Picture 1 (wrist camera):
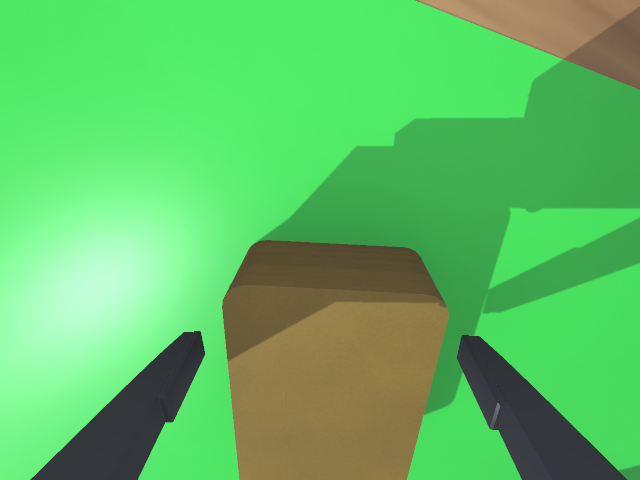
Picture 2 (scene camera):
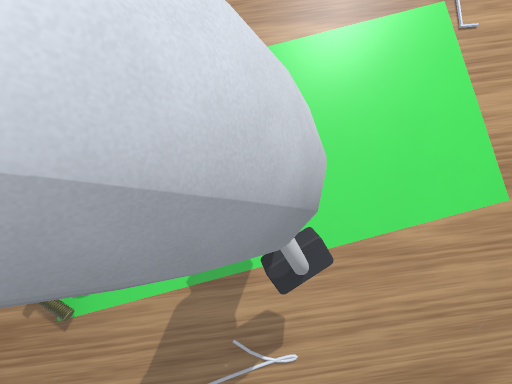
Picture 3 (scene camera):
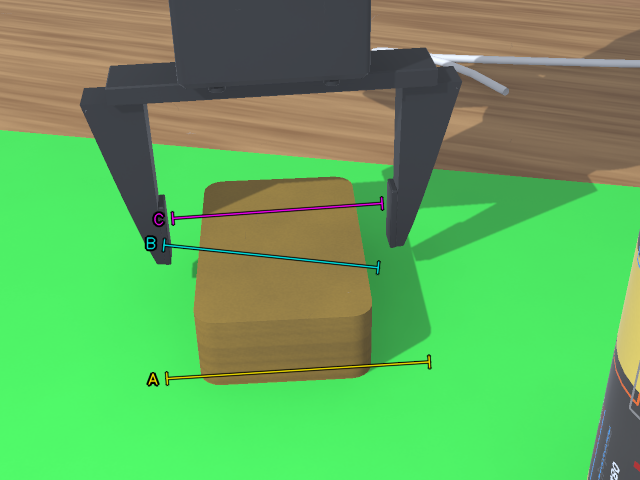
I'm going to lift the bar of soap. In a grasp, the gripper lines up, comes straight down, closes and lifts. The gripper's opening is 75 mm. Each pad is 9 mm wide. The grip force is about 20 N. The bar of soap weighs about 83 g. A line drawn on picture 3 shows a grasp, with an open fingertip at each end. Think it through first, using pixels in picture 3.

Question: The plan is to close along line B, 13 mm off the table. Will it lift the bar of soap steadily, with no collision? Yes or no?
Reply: Open fingertips: (164, 245) and (378, 267)
Way in: clear.
The fingers overlap it by 11 mm from their tips.
Width at the pads: 56 mm
Once gripped, the pads press on it about 15° from head-on.
Weight: about 83 g
Center of mass: (282, 271), 6 mm horizontally from the middle of where it's gripped
The pads can hold that.
Answer: Yes
